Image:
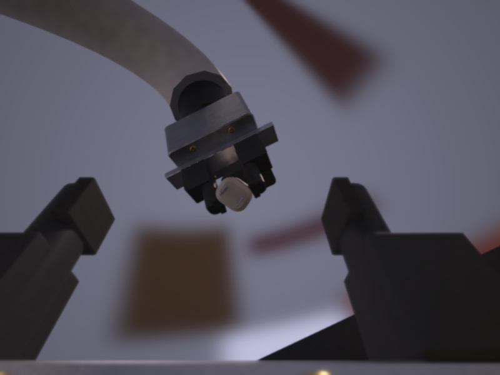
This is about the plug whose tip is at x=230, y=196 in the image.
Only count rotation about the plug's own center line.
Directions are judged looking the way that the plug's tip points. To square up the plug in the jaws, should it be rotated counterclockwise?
Yes

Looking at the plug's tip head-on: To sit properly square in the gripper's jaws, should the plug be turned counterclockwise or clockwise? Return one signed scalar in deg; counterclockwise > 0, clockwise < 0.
-30
